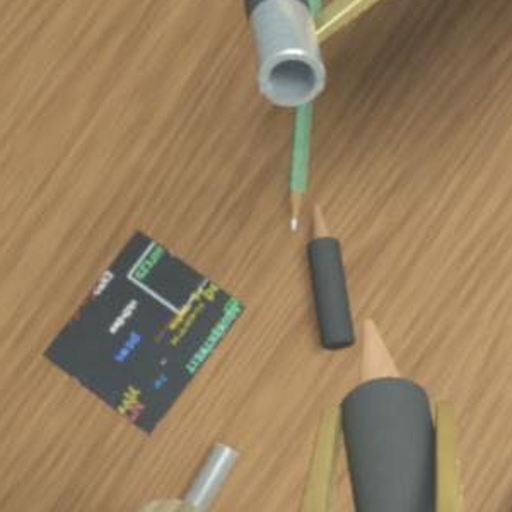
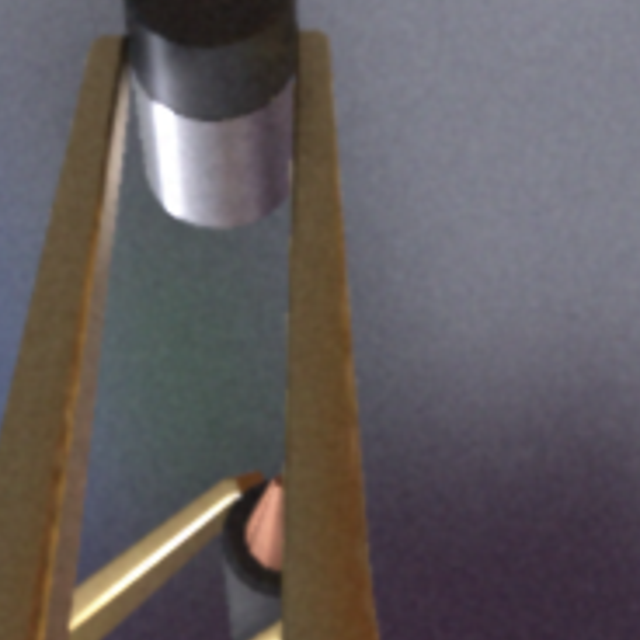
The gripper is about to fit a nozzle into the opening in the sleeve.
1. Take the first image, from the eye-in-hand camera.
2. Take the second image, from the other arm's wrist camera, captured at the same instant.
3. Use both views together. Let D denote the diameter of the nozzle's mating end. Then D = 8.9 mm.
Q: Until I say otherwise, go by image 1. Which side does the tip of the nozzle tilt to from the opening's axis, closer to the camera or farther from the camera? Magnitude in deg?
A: 0 degrees
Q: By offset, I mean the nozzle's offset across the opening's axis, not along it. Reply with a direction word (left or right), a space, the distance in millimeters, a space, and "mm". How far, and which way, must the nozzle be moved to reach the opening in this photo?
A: left 5 mm
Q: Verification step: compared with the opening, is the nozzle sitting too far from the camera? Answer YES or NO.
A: YES
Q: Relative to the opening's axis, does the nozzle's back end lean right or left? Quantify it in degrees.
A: 1 degree left
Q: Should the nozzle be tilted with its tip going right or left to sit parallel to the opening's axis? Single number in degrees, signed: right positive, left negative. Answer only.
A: -1
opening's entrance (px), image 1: (291, 80)
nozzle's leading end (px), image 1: (368, 322)
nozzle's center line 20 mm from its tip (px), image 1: (385, 414)
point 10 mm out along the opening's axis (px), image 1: (298, 111)
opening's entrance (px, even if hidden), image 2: (224, 161)
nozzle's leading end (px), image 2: (282, 480)
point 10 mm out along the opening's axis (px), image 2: (228, 215)
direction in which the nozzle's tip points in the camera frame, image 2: [0.01, -0.51, -0.86]
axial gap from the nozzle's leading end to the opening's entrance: 65 mm
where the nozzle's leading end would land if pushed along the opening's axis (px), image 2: (266, 196)
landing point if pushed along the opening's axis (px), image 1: (315, 85)
